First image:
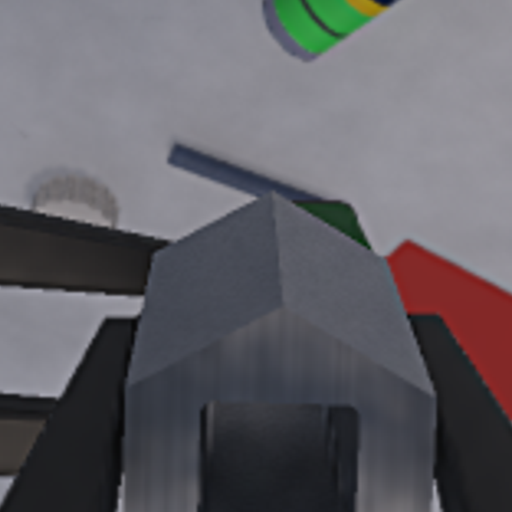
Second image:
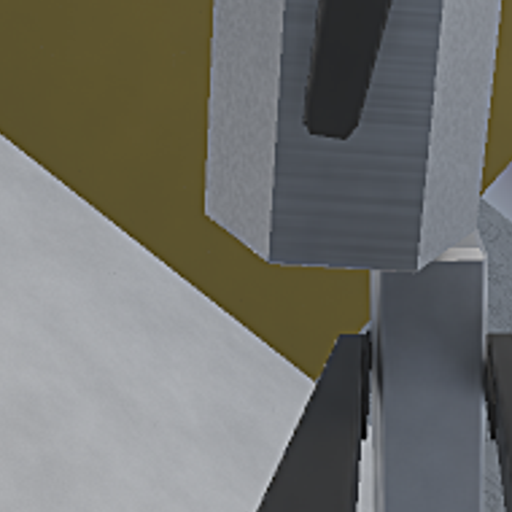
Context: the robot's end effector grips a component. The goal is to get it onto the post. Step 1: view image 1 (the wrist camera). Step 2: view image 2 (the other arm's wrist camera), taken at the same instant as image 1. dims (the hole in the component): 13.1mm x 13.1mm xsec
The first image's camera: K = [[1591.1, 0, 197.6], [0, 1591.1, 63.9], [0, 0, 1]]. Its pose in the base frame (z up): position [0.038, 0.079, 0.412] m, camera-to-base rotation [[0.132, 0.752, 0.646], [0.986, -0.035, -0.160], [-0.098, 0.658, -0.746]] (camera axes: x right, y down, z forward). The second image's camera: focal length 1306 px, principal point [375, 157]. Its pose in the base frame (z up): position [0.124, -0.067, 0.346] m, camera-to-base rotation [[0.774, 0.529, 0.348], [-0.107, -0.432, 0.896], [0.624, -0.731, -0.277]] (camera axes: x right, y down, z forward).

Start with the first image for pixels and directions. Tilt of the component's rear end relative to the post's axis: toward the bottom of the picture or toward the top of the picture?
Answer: down
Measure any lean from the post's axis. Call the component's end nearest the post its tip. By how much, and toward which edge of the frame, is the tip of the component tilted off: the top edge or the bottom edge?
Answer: 5° toward the top edge
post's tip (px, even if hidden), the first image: [342, 402]
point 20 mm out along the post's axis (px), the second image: [427, 64]
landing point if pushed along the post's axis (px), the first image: [267, 312]
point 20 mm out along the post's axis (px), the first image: [353, 452]
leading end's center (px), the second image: [340, 223]
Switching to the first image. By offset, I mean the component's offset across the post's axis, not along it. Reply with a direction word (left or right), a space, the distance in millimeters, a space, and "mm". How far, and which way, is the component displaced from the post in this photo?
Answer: left 8.5 mm
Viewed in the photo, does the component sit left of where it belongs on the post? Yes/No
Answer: Yes
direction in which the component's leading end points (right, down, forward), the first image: [0.03, -0.13, 0.99]
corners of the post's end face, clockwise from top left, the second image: [377, 216], [466, 213], [479, 247], [384, 251]
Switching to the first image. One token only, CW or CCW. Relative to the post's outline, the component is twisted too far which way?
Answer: CW
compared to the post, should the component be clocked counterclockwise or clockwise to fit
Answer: counterclockwise
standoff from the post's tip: 4.7 mm
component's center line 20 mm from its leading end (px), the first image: [271, 380]
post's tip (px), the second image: [426, 231]
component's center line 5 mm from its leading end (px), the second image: [344, 180]
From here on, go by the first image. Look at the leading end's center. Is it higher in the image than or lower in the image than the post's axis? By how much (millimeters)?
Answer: 10.3 mm higher
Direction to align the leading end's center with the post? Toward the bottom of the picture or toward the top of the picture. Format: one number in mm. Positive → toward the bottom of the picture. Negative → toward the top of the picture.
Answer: 10.3
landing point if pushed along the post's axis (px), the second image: [341, 263]
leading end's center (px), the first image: [268, 320]
